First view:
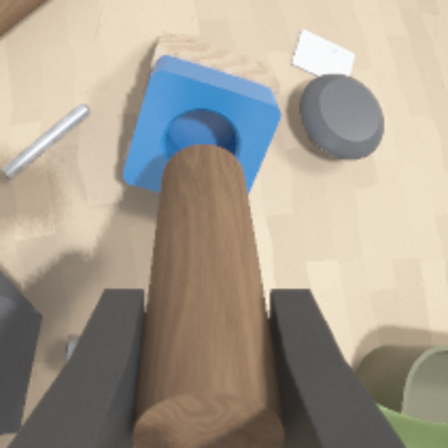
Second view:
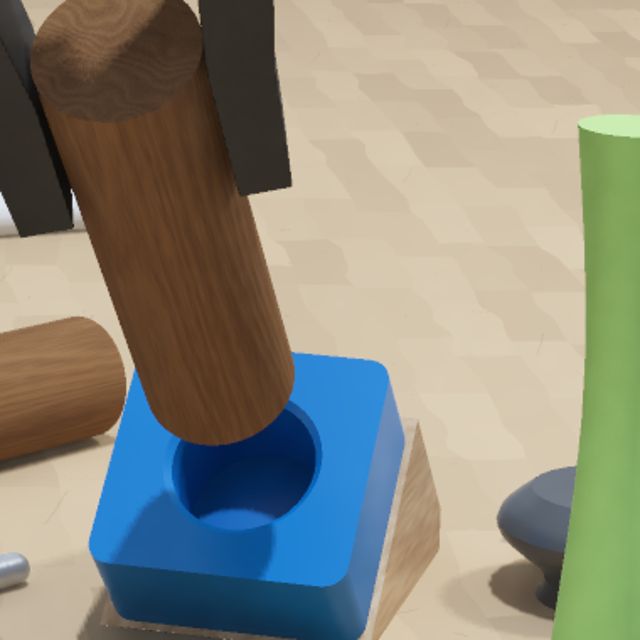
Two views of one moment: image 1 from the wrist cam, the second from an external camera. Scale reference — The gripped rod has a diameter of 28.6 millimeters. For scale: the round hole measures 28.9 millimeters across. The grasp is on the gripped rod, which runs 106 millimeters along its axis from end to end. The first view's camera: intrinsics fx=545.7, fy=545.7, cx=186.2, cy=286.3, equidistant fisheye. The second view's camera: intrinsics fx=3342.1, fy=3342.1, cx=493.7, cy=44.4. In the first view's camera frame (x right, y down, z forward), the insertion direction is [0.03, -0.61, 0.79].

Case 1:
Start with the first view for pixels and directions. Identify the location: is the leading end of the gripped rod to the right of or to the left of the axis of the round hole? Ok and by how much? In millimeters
1.1 mm right

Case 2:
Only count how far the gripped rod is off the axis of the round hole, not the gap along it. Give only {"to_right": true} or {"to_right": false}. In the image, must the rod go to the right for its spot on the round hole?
{"to_right": false}

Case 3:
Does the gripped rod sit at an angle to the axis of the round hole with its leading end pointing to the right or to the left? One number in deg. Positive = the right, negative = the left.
-1

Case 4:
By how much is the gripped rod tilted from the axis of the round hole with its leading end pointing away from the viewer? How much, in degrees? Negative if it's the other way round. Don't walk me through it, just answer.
0
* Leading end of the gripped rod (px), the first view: (203, 182)
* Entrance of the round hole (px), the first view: (200, 146)
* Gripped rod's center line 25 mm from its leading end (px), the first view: (204, 219)
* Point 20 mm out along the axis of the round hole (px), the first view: (200, 167)
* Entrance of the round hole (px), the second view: (242, 460)
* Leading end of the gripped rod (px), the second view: (220, 378)
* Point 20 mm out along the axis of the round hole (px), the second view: (225, 410)
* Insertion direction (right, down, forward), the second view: [0.11, 0.58, 0.81]
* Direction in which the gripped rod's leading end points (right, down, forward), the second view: [0.09, 0.59, 0.81]
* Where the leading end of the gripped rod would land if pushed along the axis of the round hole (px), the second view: (248, 460)
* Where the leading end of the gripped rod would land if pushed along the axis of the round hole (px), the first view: (203, 146)
